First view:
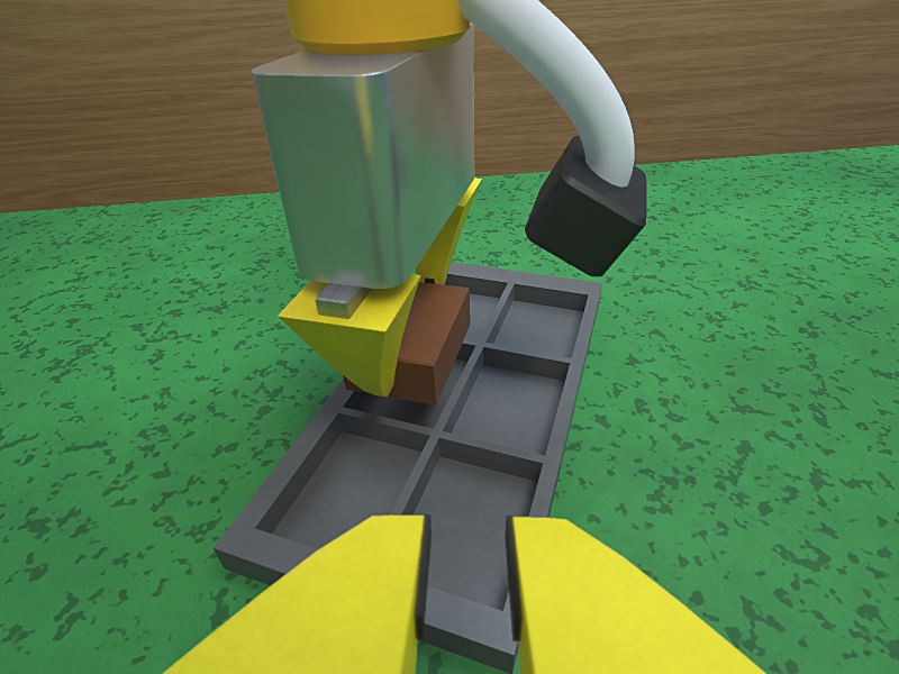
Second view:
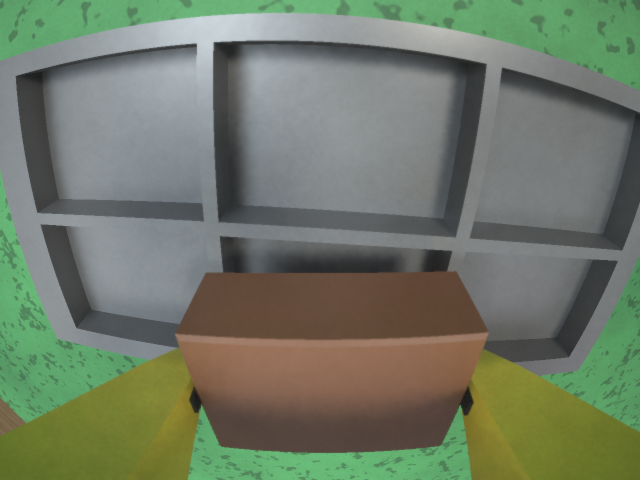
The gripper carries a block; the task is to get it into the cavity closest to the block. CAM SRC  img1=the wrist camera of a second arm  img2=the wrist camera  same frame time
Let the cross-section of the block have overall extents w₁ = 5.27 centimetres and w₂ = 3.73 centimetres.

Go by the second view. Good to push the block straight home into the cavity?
Not yet. Roll the block 4° clockwise, as seen from its tail end. Then guide it straight in.
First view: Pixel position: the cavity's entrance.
(413, 374)
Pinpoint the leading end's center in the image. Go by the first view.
(412, 356)
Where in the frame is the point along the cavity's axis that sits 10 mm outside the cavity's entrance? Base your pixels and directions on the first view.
(411, 356)
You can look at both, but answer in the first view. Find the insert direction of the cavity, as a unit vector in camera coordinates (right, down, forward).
[0.03, 0.80, 0.60]
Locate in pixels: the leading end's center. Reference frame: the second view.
(331, 337)
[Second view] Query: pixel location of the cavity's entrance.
(331, 311)
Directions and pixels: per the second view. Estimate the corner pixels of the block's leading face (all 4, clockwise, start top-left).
(211, 273), (451, 272), (424, 381), (236, 382)
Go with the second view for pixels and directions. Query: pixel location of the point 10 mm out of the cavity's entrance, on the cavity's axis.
(331, 338)
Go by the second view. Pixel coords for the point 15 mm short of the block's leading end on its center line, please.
(331, 387)
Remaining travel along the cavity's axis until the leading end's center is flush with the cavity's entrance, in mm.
10.1 mm
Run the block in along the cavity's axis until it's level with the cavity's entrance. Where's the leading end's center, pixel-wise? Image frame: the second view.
(331, 310)
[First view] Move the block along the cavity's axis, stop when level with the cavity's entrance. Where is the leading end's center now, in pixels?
(414, 374)
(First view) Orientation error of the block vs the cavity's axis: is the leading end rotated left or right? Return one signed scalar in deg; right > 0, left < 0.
1
